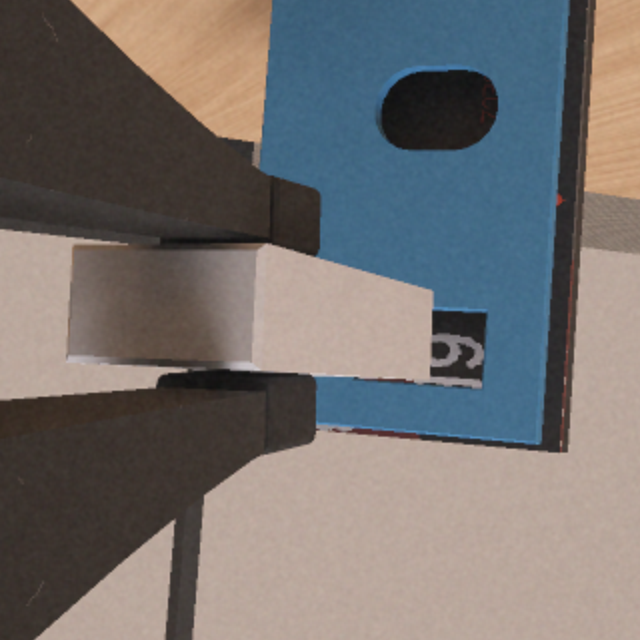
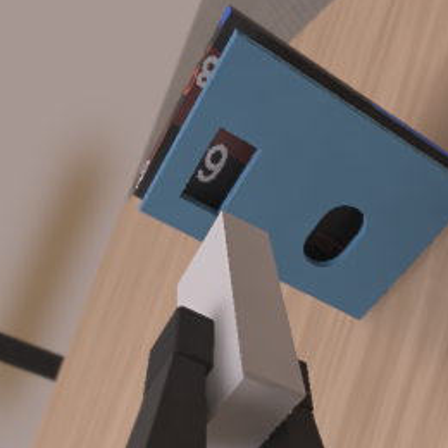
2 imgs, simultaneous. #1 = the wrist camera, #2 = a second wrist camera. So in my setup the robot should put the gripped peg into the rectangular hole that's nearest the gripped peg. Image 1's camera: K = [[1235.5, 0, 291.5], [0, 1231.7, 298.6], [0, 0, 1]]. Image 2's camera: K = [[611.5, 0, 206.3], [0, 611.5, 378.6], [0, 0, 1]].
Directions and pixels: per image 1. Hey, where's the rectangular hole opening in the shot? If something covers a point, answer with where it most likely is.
(418,345)
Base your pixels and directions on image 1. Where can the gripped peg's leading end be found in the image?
(357,333)
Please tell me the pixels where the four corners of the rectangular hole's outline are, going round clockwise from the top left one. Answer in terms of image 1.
(358,305), (486,311), (481,388), (353,378)
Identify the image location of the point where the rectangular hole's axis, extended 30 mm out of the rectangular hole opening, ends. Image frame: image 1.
(364,335)
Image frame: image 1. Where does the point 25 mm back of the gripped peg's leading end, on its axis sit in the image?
(291,324)
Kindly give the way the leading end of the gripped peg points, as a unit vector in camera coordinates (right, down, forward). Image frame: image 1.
[0.40, 0.08, 0.92]
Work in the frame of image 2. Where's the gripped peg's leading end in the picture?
(221,258)
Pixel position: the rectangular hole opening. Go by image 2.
(219,174)
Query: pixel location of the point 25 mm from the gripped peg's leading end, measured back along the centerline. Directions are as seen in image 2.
(227,315)
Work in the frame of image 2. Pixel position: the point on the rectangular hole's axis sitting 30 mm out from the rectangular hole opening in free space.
(226,221)
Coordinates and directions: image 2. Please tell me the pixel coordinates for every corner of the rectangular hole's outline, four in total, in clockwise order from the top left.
(220,127), (260,150), (218,216), (180,196)
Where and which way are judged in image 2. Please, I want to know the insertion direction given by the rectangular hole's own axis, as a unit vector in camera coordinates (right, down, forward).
[-0.05, -0.67, 0.74]
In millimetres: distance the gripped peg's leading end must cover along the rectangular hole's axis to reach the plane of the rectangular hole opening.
44 mm
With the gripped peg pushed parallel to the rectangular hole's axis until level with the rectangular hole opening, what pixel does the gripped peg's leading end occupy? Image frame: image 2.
(212,183)
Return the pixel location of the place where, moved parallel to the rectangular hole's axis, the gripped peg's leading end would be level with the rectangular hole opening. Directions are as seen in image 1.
(437,348)
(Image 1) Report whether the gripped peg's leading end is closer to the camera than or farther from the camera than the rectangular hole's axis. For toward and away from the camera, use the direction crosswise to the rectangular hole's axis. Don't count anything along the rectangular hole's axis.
Closer
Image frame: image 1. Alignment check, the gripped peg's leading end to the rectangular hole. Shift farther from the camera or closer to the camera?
Farther
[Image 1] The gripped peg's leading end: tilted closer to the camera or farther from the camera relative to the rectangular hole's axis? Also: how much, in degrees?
0°
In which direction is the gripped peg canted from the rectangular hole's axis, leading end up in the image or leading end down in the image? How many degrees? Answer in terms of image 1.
1° up
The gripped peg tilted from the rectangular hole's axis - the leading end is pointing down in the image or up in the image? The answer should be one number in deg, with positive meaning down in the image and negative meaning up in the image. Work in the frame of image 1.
-1
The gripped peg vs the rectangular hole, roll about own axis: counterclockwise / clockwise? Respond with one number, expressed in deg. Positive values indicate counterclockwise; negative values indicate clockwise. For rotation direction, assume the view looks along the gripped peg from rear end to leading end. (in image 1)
2
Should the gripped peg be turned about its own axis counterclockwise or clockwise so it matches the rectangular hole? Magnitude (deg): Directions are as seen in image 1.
2° clockwise
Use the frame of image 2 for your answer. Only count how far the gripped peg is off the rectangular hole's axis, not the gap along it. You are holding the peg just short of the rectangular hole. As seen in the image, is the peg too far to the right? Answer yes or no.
No
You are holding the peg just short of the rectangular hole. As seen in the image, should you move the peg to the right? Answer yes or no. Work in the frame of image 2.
Yes
